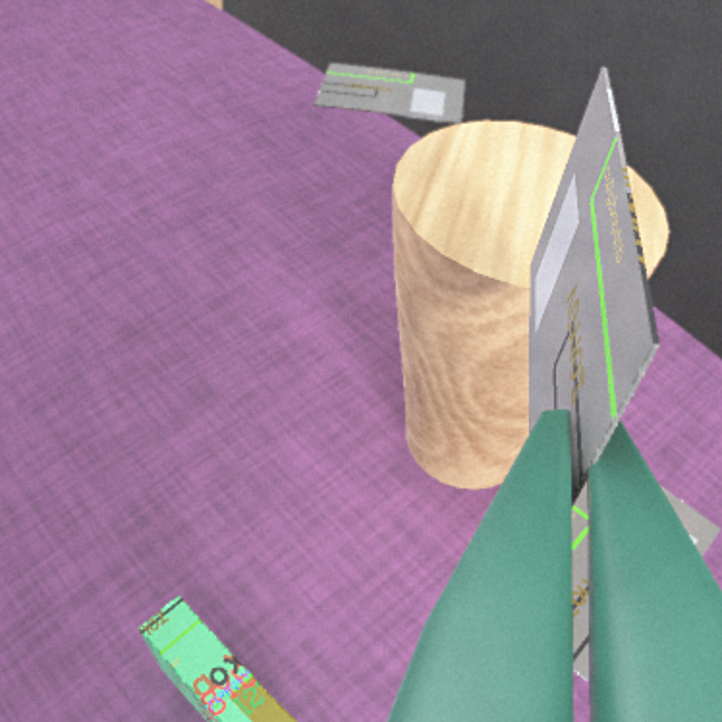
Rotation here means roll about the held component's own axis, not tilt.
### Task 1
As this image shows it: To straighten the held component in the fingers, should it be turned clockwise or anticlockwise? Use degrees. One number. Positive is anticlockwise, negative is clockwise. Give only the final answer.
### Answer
16

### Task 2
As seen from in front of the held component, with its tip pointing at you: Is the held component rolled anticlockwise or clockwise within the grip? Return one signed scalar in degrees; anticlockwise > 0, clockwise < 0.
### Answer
16
